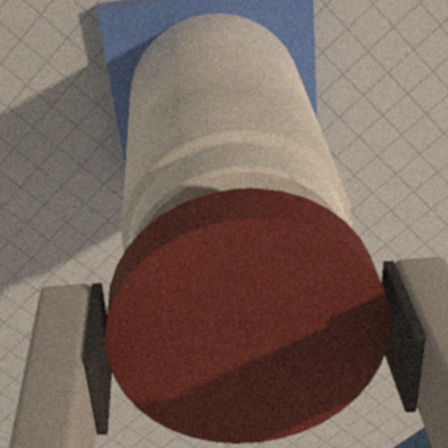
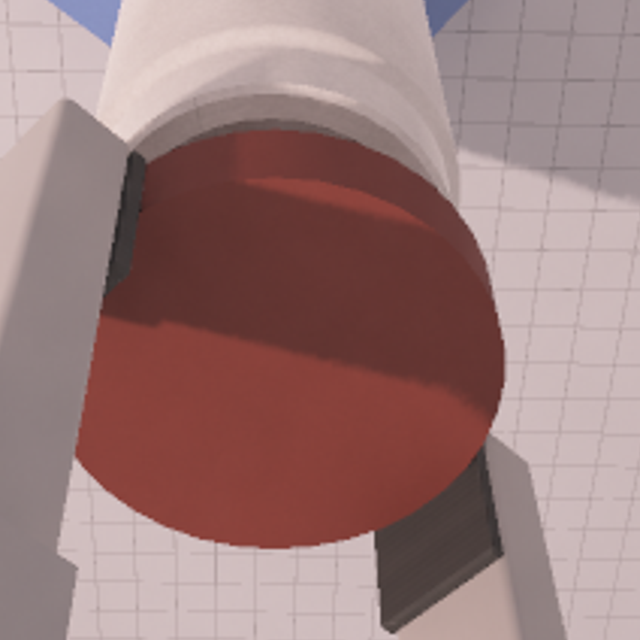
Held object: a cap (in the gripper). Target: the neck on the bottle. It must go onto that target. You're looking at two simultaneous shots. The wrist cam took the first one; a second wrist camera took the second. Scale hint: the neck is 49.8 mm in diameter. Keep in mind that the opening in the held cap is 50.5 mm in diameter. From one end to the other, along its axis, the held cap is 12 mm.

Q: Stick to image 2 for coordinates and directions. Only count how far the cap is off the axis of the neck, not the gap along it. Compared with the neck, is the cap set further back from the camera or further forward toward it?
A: Further back
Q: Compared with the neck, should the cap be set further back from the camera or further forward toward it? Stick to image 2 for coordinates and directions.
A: Further forward
